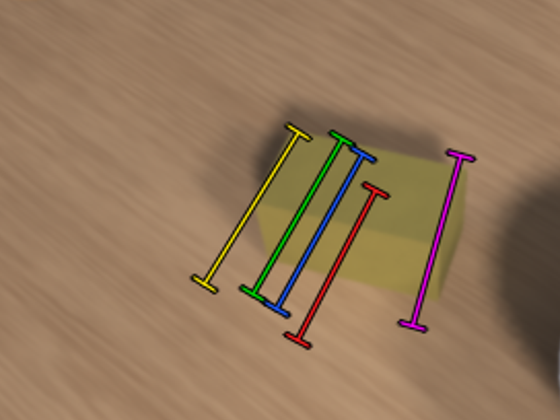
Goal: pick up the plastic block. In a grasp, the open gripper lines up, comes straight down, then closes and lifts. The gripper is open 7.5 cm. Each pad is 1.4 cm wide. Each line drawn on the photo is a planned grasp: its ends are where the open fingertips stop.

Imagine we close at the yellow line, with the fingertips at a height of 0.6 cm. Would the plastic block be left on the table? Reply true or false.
true
